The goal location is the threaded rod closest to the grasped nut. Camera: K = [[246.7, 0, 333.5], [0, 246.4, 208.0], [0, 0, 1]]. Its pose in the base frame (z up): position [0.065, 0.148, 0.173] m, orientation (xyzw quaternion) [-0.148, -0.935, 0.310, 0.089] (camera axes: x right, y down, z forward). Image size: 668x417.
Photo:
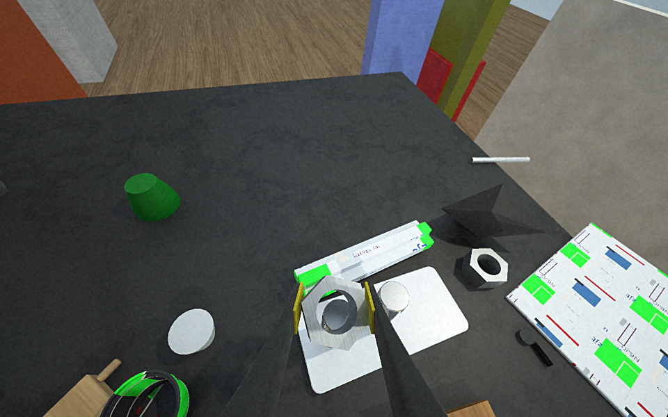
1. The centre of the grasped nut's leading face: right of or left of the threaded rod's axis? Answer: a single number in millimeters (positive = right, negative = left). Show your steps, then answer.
Bottom at (331, 309), threaded rod at (339, 315)
Gap along the axis ≈ 7.2 mm
Pushed straight on, it lands at (330, 313)
Its miss has a component of 8.9 px left
Scale that way ≈ 2.1 px/mm
Offset = 8.9 / 2.1 = 4.2 mm
Answer: -4.2
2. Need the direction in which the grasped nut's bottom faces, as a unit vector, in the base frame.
[0.00, -0.33, -0.95]
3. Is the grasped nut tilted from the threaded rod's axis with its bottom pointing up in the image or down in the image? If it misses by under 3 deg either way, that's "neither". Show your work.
Bottom at (331, 309)
10 mm back along its center line: (335, 310)
If it were straight, that would be at (332, 302)
The difference has a component of 7.6 px down in the image
At about 2.48 px/mm, that's 7.6 / 2.48 = 3.1 mm
Its top leans asin(3.1 / 10) = 18° that way, so its bottom points up in the image
Answer: up
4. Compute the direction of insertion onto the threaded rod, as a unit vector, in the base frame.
[0.00, 0.00, -1.00]
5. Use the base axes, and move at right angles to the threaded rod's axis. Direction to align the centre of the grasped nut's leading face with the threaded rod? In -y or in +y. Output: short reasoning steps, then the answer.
Move right ≈ 4.3 mm, along [-0.94, 0.33, 0.00]
Move down in the image ≈ 0.5 mm, along [0.33, 0.94, 0.00]
y: 4.3 × 0.33 + 0.5 × 0.94 = 1.9 mm
Answer: +y
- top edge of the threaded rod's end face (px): (339, 299)
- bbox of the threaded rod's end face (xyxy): [324, 299, 354, 331]
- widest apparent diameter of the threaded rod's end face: 32 px
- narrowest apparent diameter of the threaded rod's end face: 30 px
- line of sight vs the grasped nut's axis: 10 deg
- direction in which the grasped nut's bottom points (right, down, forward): [-0.18, 0.32, 0.93]
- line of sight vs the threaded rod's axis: 15 deg
